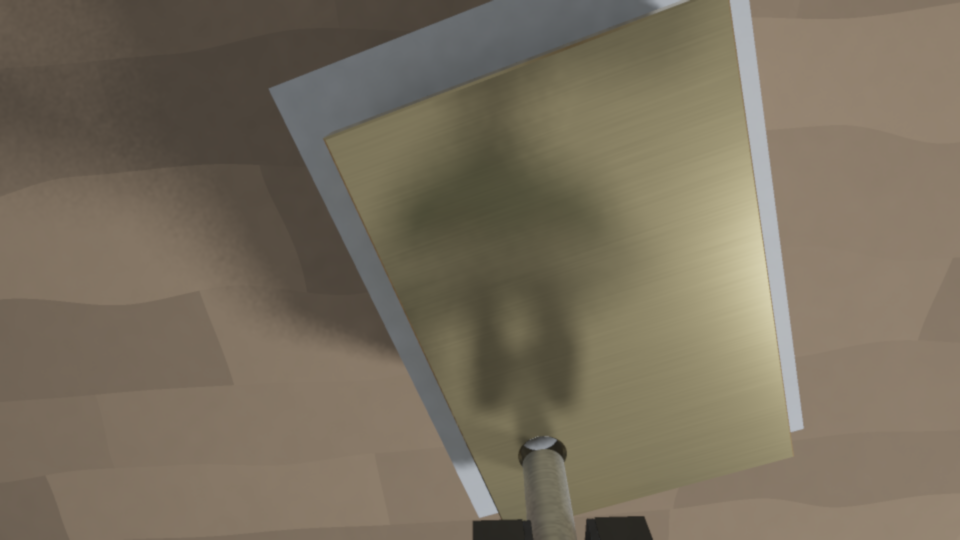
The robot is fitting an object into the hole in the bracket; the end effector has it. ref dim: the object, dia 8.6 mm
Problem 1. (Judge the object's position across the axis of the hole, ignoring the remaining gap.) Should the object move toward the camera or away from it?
toward

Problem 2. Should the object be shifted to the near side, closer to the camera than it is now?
Yes

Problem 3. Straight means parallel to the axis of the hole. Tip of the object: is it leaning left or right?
Right.

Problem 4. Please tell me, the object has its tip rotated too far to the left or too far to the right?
Too far to the right.

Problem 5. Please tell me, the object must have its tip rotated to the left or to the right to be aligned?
To the left.
